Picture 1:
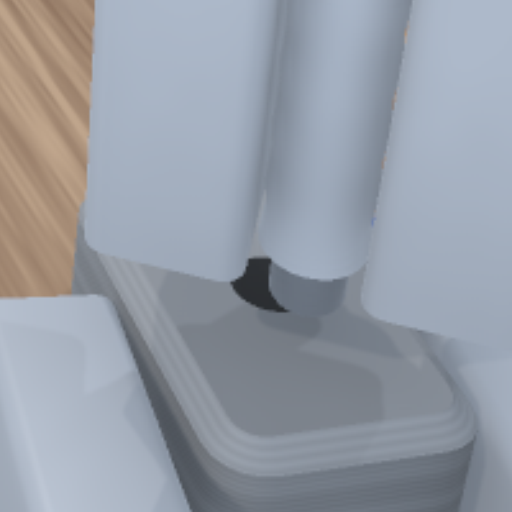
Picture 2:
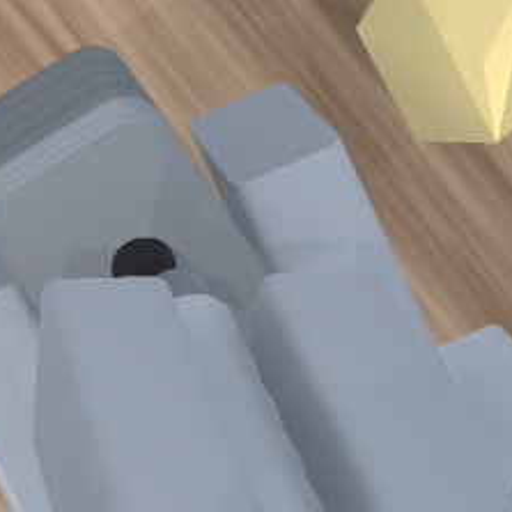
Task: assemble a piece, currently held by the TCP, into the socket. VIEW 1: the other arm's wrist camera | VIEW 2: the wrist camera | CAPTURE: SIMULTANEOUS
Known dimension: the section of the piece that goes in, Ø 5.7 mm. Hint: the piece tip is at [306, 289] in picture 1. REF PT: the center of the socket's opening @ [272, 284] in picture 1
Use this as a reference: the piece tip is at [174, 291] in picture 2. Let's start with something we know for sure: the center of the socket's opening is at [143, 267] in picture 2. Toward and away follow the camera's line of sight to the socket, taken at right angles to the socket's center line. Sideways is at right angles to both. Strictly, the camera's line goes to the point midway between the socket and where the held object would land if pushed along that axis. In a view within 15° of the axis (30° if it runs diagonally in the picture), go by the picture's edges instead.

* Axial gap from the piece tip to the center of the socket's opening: 1.7 mm
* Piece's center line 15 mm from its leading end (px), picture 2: [219, 395]
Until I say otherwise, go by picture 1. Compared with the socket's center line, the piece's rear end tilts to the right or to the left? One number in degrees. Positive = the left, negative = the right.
+1
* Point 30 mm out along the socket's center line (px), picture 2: [241, 440]
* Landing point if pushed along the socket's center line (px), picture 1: [303, 306]
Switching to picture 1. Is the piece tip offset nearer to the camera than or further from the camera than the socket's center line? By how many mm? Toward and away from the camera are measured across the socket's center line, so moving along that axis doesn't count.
1.9 mm nearer
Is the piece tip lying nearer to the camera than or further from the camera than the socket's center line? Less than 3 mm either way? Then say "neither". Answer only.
neither
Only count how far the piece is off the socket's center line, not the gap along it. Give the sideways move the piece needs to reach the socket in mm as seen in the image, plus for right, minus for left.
-2.6 mm
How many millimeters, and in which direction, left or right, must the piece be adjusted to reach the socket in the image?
2.6 mm, left
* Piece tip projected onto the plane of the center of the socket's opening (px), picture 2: [169, 282]
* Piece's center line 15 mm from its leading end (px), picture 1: [327, 152]
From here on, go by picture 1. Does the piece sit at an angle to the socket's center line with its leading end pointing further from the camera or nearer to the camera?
Further
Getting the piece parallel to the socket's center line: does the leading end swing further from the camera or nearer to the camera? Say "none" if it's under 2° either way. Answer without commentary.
Nearer
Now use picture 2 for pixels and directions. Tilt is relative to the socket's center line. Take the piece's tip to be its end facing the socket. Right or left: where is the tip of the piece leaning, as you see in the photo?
right
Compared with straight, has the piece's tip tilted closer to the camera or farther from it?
Closer to the camera.
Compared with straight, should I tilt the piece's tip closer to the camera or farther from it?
Farther from the camera.
